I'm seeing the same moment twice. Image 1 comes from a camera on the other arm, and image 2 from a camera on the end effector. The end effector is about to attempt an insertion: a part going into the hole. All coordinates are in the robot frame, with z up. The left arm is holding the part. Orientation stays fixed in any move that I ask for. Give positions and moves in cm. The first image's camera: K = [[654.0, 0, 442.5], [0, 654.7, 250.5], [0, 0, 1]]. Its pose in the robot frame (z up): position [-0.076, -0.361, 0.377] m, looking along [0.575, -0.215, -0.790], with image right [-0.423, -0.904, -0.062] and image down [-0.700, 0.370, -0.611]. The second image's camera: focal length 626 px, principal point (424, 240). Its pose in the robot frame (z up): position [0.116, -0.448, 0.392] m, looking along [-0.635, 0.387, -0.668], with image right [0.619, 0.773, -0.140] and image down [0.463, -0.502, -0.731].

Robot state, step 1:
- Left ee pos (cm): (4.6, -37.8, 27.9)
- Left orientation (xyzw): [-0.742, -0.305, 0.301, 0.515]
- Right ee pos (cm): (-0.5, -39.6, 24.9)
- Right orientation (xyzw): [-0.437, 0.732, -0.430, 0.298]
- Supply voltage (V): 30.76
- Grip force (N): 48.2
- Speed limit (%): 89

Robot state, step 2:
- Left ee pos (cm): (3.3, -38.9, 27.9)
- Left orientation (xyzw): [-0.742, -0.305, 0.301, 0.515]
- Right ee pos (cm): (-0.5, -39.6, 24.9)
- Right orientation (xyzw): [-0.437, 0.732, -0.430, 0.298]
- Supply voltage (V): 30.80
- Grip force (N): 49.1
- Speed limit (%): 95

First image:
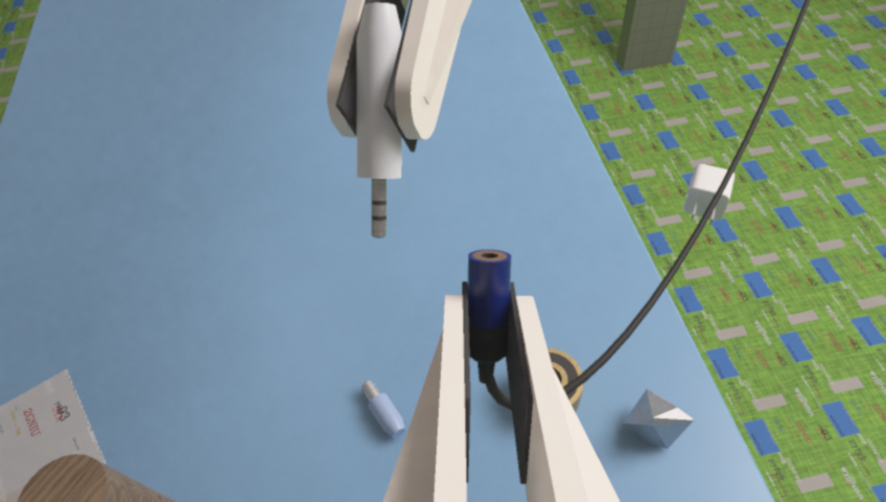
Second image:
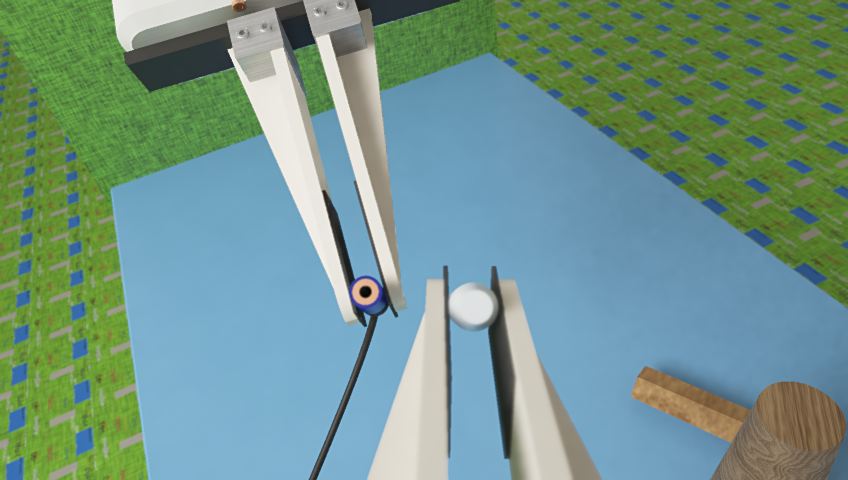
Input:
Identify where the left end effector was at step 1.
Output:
(4.6, -37.8, 27.9)
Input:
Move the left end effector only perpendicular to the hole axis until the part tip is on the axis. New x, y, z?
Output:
(1.3, -40.8, 28.4)
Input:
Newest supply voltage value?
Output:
30.80 V
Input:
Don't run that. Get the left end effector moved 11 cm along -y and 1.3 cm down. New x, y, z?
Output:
(3.3, -49.9, 26.6)
